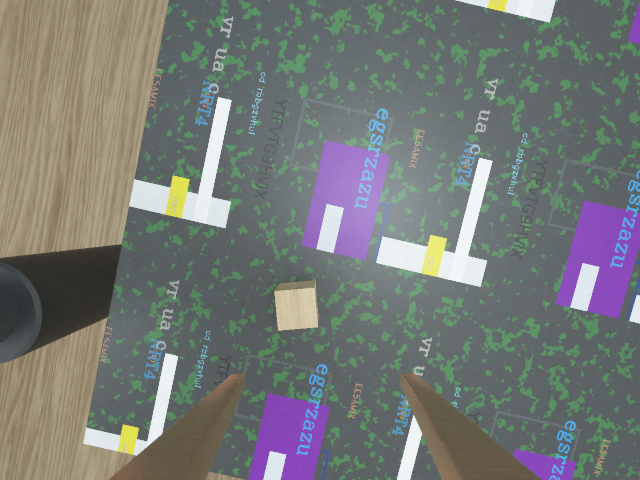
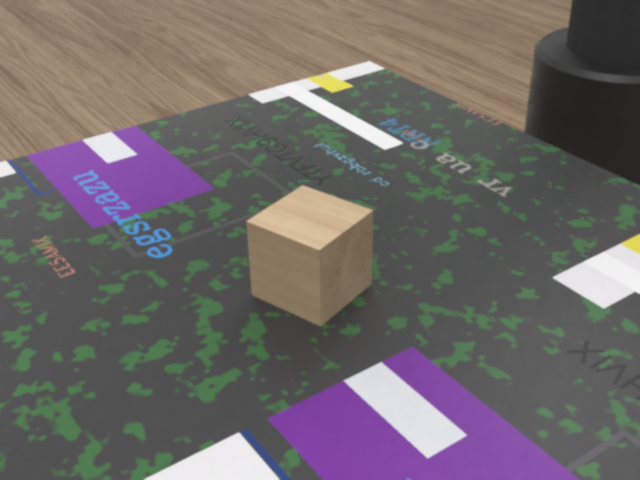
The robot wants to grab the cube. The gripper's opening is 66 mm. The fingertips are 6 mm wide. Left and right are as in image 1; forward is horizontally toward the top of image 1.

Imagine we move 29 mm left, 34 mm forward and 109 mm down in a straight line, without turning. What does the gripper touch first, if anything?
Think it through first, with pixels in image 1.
Path of the gripper's tip: (322, 379) to (284, 265)
Height above the table: 150 mm to 41 mm
Nothing is in the way.
Answer: Nothing
